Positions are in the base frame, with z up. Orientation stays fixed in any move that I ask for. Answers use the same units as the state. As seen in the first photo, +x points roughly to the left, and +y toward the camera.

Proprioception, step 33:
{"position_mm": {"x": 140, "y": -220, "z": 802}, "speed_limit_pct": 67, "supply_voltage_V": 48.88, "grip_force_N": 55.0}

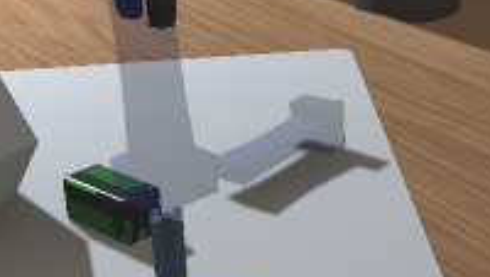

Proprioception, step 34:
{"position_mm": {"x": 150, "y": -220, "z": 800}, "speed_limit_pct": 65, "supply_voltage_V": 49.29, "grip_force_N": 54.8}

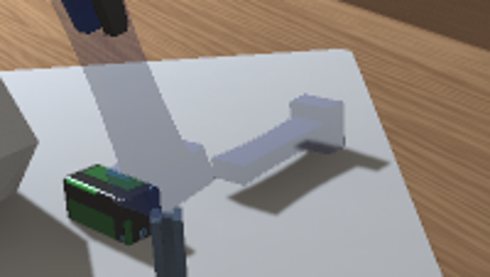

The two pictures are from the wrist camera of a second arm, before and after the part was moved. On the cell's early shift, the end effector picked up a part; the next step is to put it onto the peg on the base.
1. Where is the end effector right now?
{"x": 150, "y": -220, "z": 800}

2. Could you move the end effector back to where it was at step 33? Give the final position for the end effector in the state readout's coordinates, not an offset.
{"x": 140, "y": -220, "z": 802}

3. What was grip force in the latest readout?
54.8 N
